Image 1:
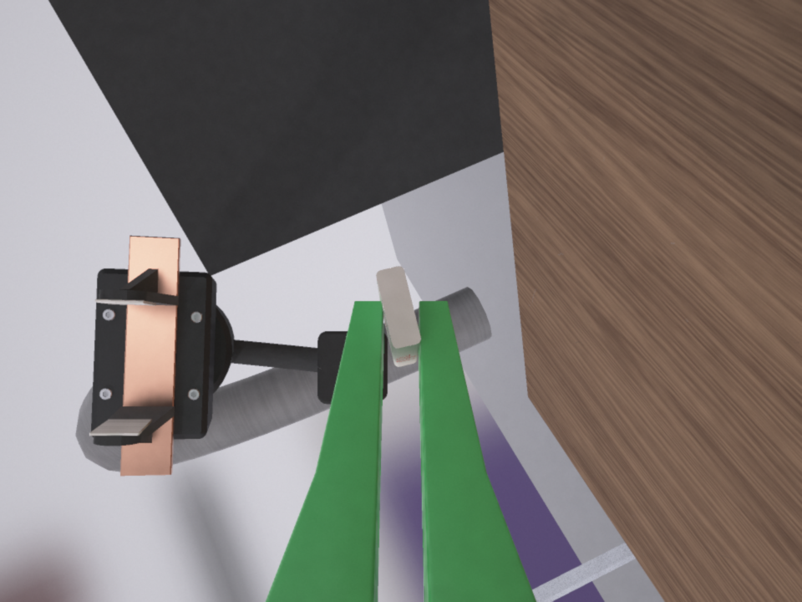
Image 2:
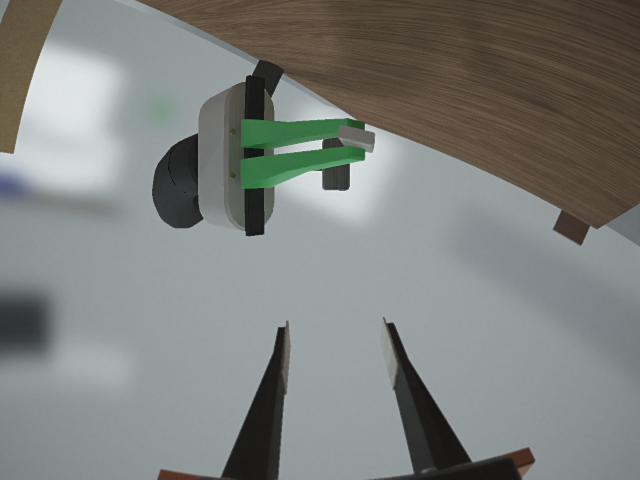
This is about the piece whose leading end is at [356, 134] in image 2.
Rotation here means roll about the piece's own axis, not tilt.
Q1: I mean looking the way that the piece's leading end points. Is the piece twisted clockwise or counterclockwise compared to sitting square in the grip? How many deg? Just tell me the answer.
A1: 13° counterclockwise
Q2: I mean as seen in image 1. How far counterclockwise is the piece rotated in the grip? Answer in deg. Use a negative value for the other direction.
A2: 13
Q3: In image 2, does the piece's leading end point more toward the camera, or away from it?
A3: toward
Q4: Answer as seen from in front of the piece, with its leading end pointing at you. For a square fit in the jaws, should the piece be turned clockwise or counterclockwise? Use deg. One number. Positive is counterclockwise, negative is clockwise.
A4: 13
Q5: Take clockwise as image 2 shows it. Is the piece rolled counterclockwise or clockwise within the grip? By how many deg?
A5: 13° clockwise
